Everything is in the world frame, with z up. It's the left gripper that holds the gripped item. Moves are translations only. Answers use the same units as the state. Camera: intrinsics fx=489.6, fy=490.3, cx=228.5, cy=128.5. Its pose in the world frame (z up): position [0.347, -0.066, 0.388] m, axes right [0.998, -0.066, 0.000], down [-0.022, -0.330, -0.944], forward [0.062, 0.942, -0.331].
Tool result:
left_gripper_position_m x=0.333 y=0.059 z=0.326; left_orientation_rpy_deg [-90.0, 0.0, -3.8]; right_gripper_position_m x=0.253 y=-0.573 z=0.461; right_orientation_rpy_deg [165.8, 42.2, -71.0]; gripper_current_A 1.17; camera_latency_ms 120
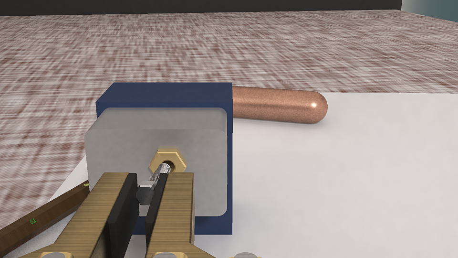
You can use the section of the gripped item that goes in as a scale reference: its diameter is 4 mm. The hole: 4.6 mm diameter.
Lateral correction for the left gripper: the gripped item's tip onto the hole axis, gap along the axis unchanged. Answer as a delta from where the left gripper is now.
x=0.000 y=0.000 z=-0.003
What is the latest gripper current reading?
1.17 A
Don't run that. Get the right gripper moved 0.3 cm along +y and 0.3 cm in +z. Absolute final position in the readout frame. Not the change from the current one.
x=0.253 y=-0.570 z=0.464
